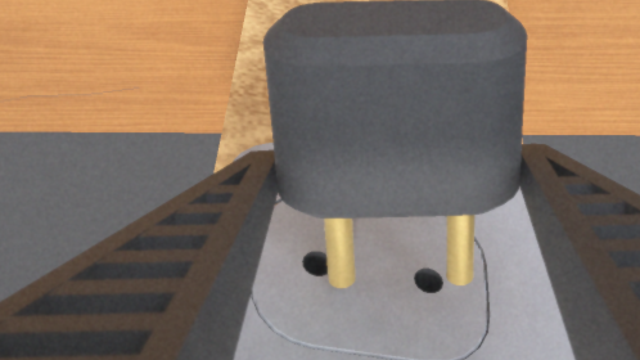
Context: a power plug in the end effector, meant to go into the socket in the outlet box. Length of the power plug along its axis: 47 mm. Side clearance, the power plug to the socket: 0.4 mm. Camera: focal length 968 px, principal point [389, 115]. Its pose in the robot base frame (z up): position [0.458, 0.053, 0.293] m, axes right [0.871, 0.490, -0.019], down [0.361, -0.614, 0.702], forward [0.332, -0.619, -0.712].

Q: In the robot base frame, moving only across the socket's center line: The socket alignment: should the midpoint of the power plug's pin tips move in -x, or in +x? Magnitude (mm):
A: -x, 3.6 mm

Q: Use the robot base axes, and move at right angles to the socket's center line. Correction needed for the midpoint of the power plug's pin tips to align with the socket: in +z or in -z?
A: -z

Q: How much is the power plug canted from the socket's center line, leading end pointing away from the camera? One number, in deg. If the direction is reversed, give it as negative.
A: -10

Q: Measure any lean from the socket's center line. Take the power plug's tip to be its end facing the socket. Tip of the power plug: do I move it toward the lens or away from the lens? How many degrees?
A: Away from the lens, 10°

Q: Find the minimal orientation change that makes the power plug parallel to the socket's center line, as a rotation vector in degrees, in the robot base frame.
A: [14, 4, -15]

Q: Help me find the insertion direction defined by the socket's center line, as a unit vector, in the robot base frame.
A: [0.28, -0.96, 0.00]

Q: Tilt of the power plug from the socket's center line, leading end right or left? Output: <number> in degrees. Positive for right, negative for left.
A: 18

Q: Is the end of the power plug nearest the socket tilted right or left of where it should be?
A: right

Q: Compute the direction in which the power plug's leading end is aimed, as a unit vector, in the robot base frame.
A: [0.50, -0.83, 0.24]

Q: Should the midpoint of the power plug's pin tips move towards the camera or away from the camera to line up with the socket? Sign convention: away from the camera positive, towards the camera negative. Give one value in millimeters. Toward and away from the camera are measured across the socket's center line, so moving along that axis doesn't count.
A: 2.8

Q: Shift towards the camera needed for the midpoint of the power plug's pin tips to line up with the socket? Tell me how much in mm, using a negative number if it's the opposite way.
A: -2.8

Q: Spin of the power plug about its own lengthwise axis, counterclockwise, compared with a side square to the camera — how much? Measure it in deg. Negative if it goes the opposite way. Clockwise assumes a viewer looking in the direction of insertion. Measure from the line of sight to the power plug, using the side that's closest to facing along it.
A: 0

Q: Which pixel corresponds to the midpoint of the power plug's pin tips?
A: [401, 280]

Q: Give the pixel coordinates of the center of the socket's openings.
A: [373, 272]

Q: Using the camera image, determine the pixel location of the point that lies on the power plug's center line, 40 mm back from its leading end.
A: [395, 59]

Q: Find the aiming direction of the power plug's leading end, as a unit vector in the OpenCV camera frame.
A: [0.03, 0.86, 0.51]

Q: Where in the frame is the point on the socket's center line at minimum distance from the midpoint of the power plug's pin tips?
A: [379, 257]

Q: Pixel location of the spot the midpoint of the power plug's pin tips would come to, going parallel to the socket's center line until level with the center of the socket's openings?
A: [394, 295]

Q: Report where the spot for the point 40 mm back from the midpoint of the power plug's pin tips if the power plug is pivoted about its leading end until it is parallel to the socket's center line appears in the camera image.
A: [471, 107]
